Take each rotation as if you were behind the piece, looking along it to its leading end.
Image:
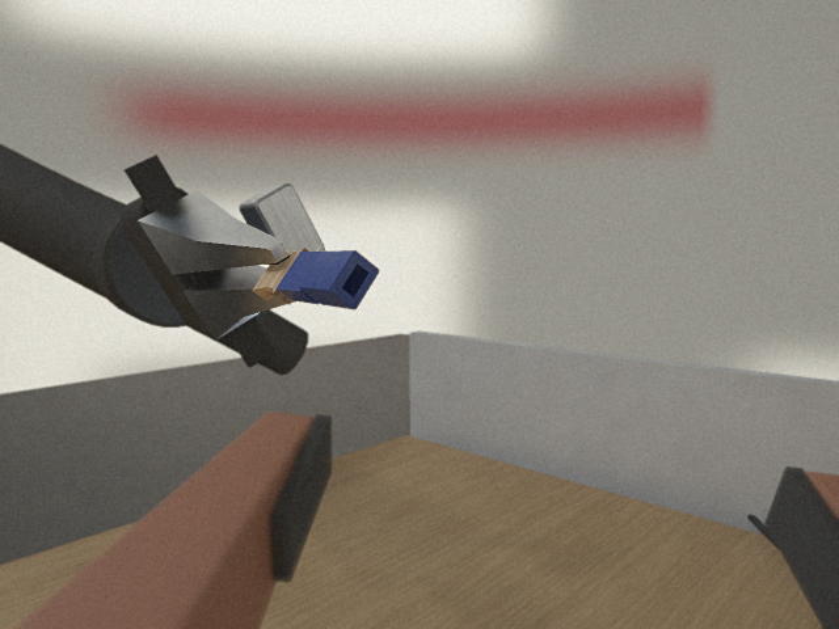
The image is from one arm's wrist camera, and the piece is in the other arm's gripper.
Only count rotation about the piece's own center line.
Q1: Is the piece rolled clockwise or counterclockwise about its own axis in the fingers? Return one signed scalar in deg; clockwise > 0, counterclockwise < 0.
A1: +25
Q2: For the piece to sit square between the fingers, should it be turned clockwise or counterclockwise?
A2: Counterclockwise
